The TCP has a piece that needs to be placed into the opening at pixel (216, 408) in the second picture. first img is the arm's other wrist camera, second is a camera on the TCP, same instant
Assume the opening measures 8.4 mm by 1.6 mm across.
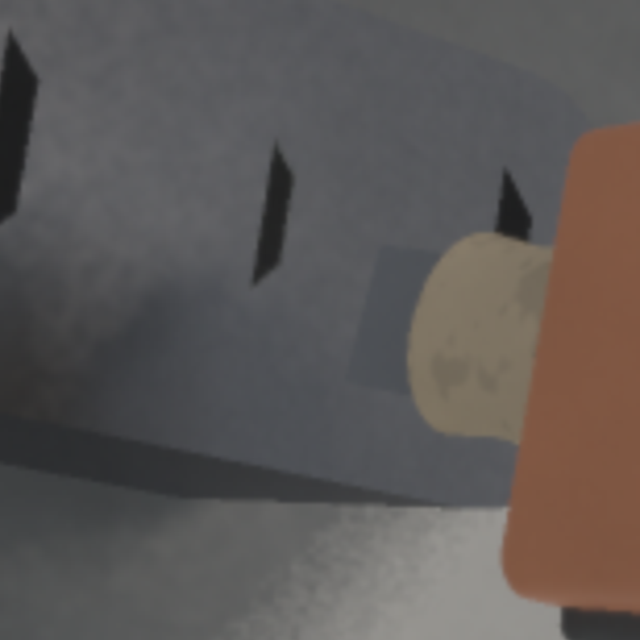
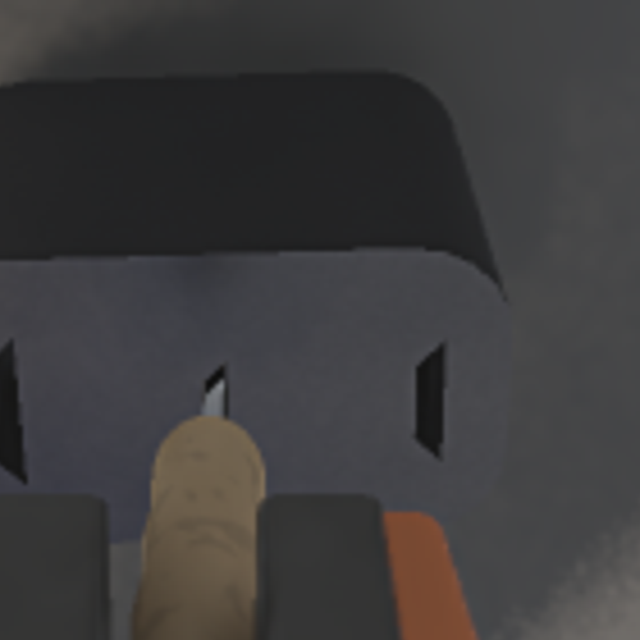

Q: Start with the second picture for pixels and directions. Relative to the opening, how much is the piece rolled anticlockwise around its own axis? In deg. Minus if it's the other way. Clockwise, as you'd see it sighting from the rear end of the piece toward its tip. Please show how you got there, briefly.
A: Across its tip, its midline runs from [205, 424] to [223, 425]
Matched to the opening, that would run from [205, 425] to [223, 425]
So it's rolled about 2° clockwise
Answer: -2
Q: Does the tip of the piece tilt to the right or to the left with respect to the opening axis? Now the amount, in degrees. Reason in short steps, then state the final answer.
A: Tip at [214, 425]
20 mm back along its center line: [200, 581]
If it were straight, that would be at [219, 615]
The difference has a component of 18.2 px to the left
At about 16.11 px/mm, that's 18.2 / 16.11 = 1.1 mm
Its rear end leans asin(1.1 / 20) = 3° that way, so its tip points to the right
Answer: Right, 3°
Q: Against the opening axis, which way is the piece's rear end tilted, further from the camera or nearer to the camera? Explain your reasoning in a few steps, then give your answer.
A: Tip at [214, 425]
20 mm back along its center line: [200, 581]
If it were straight, that would be at [219, 615]
The difference has a component of 32.1 px nearer to the camera
At about 12.4 px/mm, that's 32.1 / 12.4 = 2.6 mm
Its rear end leans asin(2.6 / 20) = 7° that way, so its tip points further from the camera
Answer: Nearer
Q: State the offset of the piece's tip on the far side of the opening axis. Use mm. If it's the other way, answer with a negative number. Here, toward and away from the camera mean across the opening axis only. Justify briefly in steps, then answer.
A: The second picture: tip at [214, 425], opening at [216, 408]
The first picture: tip at [371, 315], opening at [276, 217]
Let g be the gap along the axis, d the offset away from the second picture's camera, and s the offset to the right in the second picture
s ≈ -0.2 mm
In the second picture it looks 1.2 mm out along the axis: 0.58 g + 0.81 d = 1.2
In the first picture it looks 5.8 mm across the axis (down is positive): -0.95 d - 0.32 s = 5.8
Solving: g = 10.5 mm, d = -6.0 mm
Answer: -6.0
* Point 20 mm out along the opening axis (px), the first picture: [494, 195]
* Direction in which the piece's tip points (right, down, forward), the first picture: [-0.71, -0.14, 0.69]
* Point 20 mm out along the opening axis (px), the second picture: [221, 577]
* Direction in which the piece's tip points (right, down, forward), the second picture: [0.06, -0.36, 0.93]
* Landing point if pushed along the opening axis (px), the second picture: [212, 344]
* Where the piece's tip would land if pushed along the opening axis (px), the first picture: [262, 321]
